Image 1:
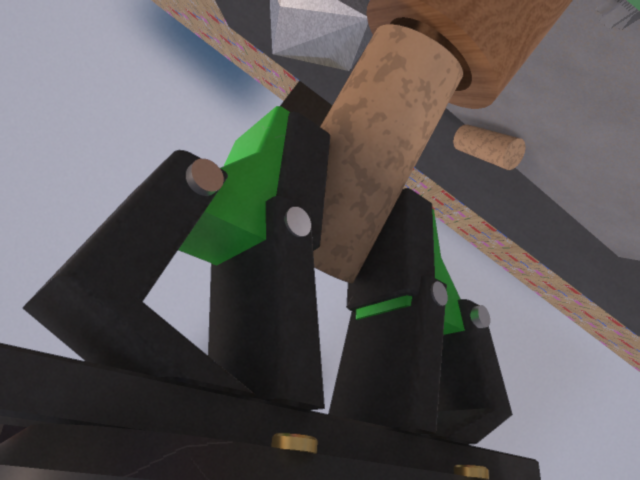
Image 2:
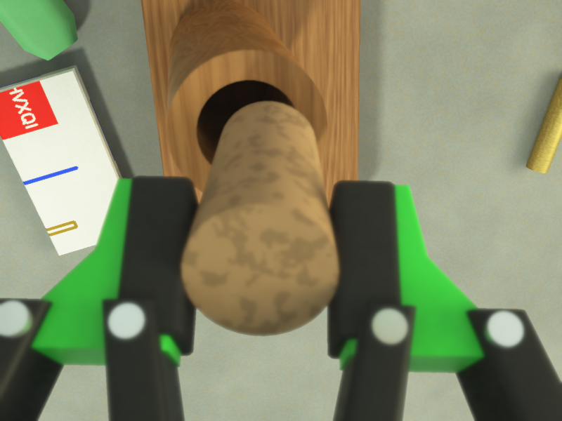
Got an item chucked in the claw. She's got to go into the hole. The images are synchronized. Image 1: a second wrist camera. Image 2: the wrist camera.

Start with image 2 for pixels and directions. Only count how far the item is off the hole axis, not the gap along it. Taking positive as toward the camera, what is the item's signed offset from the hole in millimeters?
-4 mm

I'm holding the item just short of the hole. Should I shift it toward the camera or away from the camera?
I should shift it toward the camera.

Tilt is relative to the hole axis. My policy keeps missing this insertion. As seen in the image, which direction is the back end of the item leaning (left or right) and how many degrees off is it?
Left, 9 degrees

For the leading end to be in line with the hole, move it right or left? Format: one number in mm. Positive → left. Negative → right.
3

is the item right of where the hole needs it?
yes

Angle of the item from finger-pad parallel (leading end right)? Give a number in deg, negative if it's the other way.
0

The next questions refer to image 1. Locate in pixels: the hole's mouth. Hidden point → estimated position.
[429, 56]

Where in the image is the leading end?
[418, 55]

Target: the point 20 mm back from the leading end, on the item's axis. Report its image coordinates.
[367, 146]

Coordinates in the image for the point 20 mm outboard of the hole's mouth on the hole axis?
[368, 134]

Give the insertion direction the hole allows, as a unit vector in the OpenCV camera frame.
[0.61, -0.79, -0.02]

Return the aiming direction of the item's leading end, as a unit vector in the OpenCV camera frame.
[0.48, -0.87, -0.07]

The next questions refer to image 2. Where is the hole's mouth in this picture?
[248, 131]

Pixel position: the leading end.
[268, 147]

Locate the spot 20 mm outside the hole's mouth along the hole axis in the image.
[260, 168]

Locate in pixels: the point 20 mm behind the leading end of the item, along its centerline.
[265, 192]

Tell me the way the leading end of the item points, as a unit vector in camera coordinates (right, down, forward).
[0.01, -0.47, 0.88]

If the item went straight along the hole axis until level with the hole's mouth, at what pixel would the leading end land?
[266, 142]

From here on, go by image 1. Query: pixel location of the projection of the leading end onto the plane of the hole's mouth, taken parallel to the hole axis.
[427, 43]

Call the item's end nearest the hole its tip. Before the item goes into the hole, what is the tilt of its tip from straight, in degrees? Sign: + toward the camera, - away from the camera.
+2°

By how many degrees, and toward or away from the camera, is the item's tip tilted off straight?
2 degrees, toward the camera.

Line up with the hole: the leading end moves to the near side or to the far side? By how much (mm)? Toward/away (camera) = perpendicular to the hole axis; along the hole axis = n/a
4 mm to the far side

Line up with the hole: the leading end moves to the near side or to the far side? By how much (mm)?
4 mm to the far side
